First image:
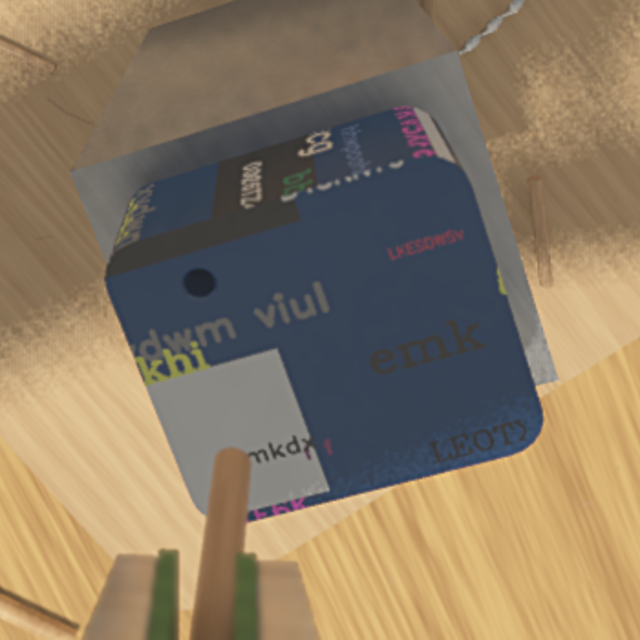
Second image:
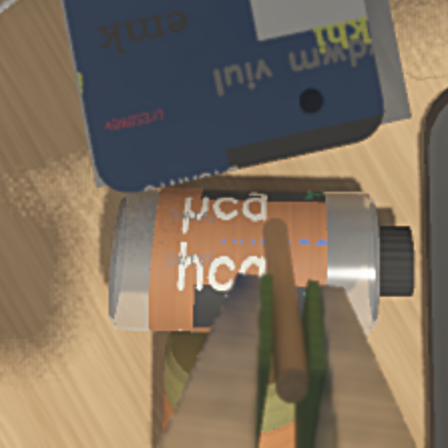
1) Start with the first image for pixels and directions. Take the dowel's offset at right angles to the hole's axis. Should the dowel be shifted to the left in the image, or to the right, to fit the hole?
It should be shifted to the left.
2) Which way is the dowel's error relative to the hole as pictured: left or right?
Right
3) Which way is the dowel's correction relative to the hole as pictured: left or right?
Left
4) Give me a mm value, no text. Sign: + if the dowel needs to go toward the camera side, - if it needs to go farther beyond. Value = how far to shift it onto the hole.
-5.4
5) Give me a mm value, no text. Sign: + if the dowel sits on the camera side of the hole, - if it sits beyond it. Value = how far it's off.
5.4
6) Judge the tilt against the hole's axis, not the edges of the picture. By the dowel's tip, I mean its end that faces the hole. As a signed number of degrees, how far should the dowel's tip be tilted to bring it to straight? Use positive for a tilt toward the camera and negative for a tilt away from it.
-2°
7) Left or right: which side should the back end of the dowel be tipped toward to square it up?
Right
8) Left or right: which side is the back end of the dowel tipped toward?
Left
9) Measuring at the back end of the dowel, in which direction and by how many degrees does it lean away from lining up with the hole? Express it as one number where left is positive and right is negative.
+3°
